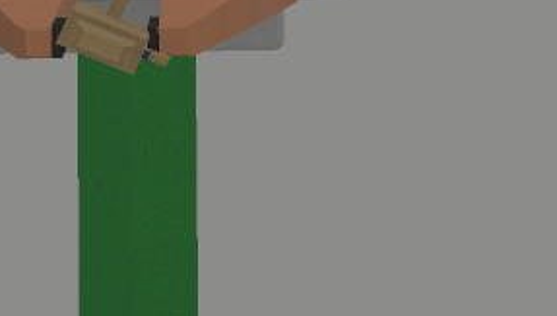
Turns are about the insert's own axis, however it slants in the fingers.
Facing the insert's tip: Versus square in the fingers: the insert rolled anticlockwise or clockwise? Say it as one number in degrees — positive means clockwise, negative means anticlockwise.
24
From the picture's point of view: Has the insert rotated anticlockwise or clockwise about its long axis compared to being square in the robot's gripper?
Clockwise
